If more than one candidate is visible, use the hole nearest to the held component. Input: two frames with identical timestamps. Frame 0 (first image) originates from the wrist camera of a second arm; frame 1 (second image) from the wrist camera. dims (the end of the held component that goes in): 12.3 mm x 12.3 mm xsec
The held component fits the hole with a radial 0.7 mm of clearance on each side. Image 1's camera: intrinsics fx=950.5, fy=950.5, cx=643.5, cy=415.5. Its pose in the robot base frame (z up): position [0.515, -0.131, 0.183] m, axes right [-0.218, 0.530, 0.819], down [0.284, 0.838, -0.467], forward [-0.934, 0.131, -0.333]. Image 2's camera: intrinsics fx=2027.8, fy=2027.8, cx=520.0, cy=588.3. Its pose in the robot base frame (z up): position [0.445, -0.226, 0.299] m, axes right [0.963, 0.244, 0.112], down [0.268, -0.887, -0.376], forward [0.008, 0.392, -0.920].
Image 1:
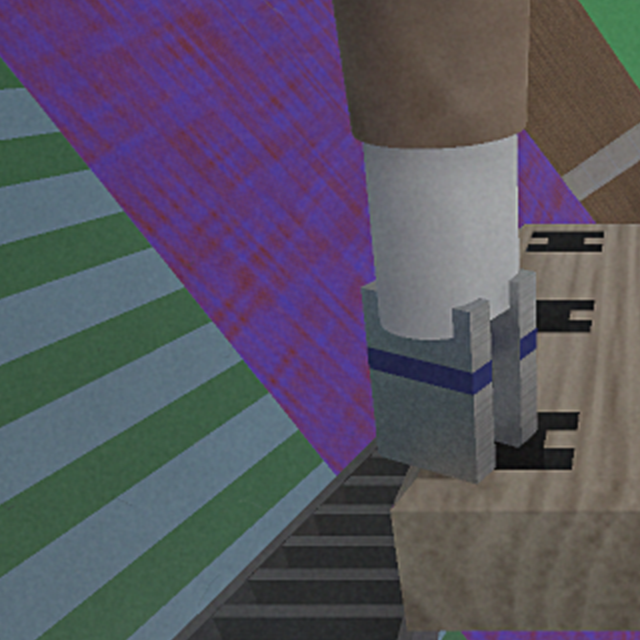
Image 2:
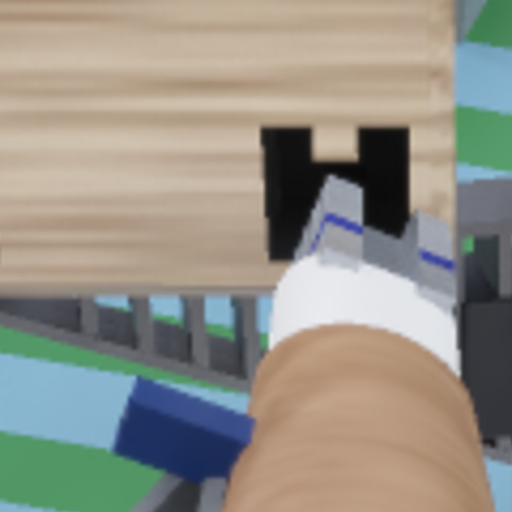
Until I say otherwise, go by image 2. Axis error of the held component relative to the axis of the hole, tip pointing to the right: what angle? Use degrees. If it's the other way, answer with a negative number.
-2
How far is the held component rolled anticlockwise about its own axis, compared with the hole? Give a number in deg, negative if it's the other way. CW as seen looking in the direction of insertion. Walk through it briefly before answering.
Across its tip, its midline runs from (307, 231) to (421, 275)
Matched to the hole, that would run from (303, 254) to (426, 252)
So it's rolled about 24° clockwise
=> -24
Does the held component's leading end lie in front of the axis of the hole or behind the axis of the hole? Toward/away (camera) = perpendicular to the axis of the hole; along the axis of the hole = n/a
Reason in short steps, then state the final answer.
Image 2: tip at (365, 253), hole at (337, 195)
Image 1: tip at (460, 445), hole at (514, 439)
Let g be the gap along the axis, d the offset away from image 2's camera, and s the offset to the right in image 2
s ≈ 3.2 mm
In image 2 it looks 5.0 mm out along the axis: 0.38 g + 0.92 d - 0.02 s = 5.0
In image 1 it looks -0.2 mm out along the axis: 0.89 g + 0.13 d - 0.44 s = -0.2
Solving: g = 0.6 mm, d = 5.3 mm
=> Behind
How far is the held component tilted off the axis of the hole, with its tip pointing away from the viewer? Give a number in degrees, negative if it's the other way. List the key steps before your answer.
If it were straight, the held component would be seen about 24° from end-on
It's seen about 21° from end-on
Its back end leans 24 - 21 = 3° toward the viewer, so its tip points away from the viewer
=> 3
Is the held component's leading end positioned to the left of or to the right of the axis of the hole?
Right
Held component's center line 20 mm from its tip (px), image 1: (450, 272)
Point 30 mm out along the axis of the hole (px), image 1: (496, 169)
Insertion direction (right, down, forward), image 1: [0.00, 0.89, 0.45]
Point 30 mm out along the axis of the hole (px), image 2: (318, 336)
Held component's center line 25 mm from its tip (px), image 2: (365, 361)
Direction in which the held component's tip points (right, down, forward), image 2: [-0.07, -0.51, 0.86]
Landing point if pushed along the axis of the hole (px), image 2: (365, 251)
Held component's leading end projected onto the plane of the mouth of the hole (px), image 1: (460, 450)
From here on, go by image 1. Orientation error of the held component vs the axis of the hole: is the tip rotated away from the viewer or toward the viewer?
Away
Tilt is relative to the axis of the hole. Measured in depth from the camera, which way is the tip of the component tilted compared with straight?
Away from the camera
